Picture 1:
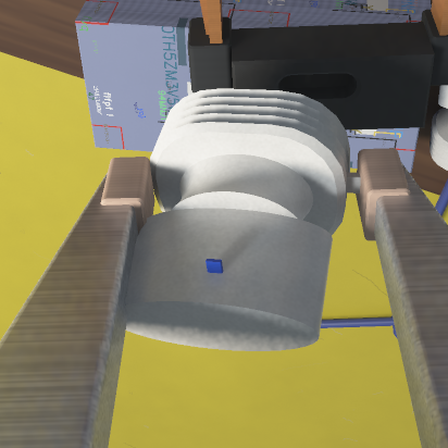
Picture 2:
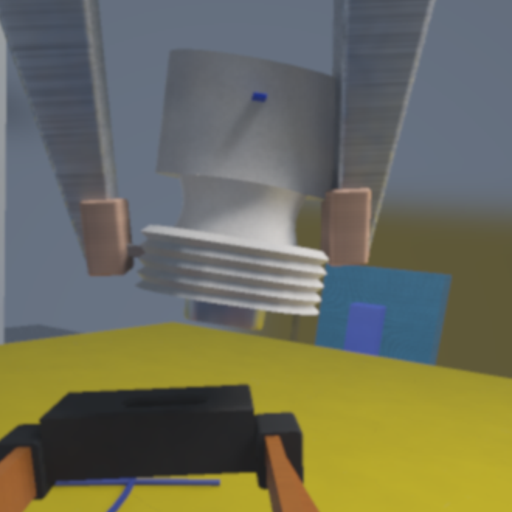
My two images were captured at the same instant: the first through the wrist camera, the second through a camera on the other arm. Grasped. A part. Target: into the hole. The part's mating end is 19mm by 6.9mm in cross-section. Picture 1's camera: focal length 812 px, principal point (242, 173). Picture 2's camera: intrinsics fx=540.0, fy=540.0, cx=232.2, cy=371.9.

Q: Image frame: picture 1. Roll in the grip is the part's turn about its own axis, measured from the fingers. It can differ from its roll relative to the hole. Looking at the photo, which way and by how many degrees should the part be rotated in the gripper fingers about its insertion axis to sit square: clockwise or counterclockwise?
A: clockwise, 3°
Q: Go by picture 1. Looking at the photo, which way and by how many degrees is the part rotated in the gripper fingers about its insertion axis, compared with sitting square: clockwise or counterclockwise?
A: counterclockwise, 3°
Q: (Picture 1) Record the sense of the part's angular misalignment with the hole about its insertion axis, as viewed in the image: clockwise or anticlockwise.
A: anticlockwise
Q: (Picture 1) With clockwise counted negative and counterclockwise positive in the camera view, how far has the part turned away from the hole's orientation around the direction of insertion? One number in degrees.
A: +3°
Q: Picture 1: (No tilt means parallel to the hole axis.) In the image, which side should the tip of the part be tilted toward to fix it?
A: Left
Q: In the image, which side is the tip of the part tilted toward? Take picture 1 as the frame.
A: Right
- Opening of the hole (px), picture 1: (317, 89)
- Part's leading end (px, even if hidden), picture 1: (260, 138)
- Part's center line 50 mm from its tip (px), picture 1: (216, 304)
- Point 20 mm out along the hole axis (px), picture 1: (324, 139)
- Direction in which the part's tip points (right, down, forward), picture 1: [0.18, -0.65, 0.74]
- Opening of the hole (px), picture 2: (166, 400)
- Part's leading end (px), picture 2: (223, 323)
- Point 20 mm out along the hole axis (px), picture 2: (160, 318)
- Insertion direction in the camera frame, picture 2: [0.04, 0.97, 0.22]
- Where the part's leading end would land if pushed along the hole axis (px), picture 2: (226, 397)
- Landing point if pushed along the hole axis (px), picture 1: (258, 93)
